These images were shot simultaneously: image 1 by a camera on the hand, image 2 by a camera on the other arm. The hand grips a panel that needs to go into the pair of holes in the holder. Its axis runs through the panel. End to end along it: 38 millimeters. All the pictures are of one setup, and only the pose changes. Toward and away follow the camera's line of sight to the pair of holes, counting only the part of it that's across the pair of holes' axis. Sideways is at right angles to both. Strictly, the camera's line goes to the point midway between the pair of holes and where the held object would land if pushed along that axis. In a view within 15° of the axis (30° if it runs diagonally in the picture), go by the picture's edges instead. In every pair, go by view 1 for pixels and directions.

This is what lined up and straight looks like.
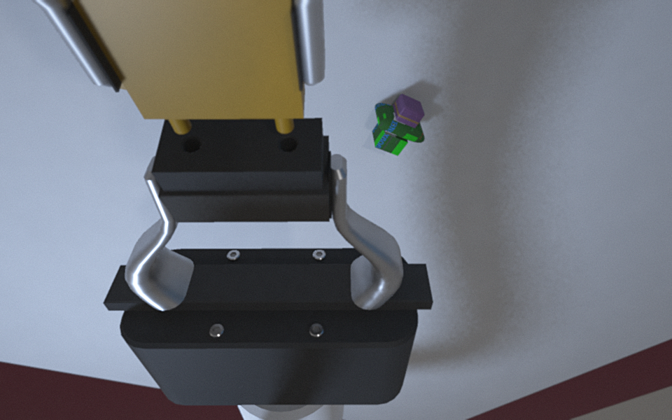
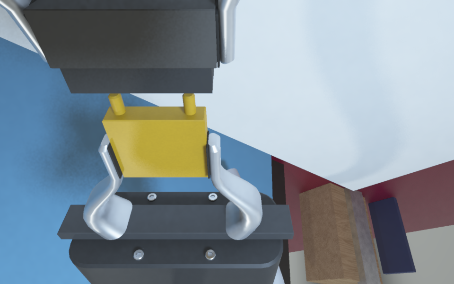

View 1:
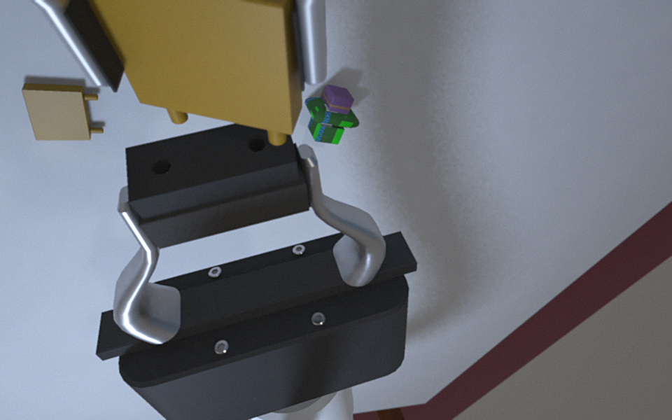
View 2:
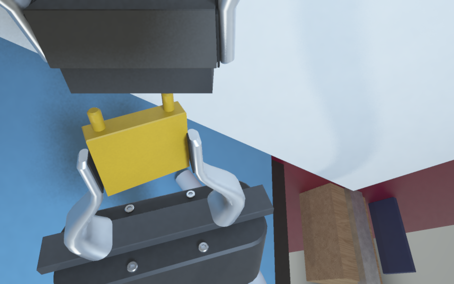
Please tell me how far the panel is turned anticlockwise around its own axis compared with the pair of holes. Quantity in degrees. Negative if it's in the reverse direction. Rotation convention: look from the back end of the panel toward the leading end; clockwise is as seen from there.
-29
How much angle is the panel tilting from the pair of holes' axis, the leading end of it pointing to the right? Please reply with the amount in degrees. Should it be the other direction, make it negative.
-3
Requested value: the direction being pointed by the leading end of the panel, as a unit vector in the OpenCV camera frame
[-0.04, 0.50, 0.87]

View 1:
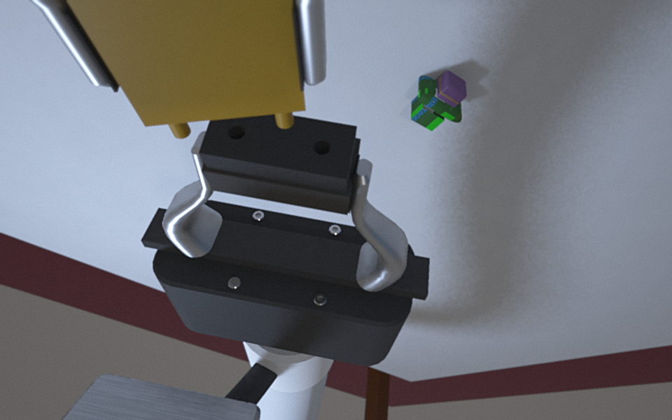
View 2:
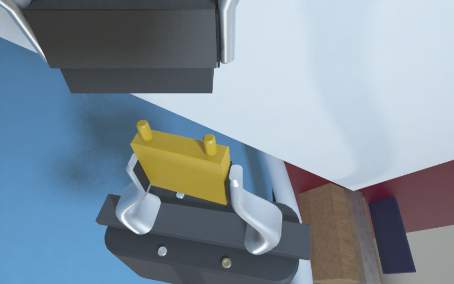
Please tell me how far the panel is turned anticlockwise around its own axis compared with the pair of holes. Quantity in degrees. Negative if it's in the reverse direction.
18
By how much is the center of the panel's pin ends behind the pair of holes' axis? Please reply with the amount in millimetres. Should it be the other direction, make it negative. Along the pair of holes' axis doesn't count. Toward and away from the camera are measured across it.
-2.9
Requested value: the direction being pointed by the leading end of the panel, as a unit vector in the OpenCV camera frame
[0.01, 0.48, 0.88]

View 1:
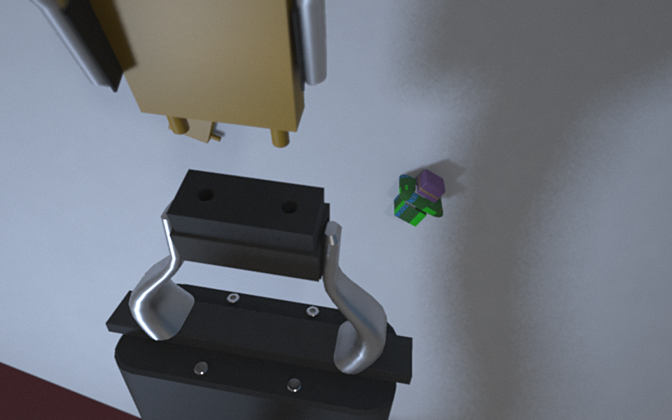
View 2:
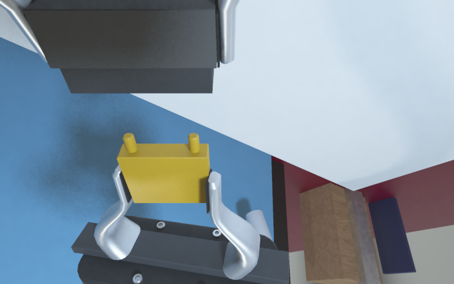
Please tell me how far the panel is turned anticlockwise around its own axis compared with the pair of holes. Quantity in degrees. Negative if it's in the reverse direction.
0
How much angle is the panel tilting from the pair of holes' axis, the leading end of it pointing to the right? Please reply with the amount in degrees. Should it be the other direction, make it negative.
0
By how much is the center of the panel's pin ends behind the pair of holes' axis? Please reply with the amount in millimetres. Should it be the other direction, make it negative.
0.1
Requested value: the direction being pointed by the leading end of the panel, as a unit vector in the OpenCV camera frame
[-0.01, 0.59, 0.81]
